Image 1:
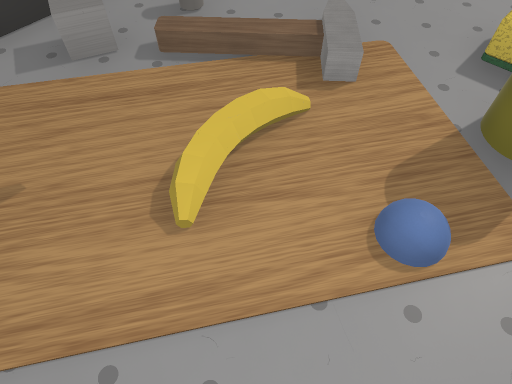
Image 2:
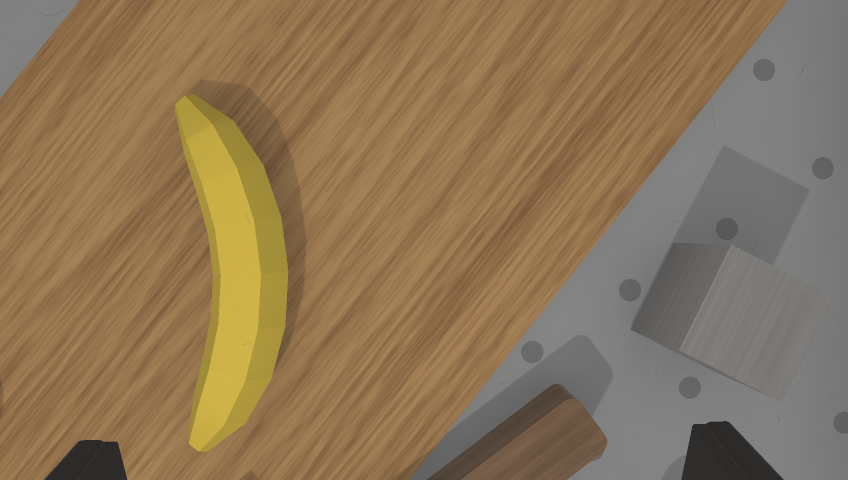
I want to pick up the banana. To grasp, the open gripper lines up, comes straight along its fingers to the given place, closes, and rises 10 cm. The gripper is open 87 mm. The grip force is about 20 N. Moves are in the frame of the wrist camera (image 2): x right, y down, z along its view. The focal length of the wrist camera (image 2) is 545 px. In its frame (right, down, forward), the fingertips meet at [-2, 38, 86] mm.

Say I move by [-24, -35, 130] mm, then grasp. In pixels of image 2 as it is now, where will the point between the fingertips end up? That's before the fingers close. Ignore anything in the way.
[359, 245]

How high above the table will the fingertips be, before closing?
19 mm

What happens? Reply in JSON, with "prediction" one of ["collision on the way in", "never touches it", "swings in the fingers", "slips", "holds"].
{"prediction": "collision on the way in"}

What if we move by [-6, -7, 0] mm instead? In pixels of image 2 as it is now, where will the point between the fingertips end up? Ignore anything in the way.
[372, 436]

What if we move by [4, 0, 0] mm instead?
[434, 478]

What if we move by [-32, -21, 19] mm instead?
[248, 325]
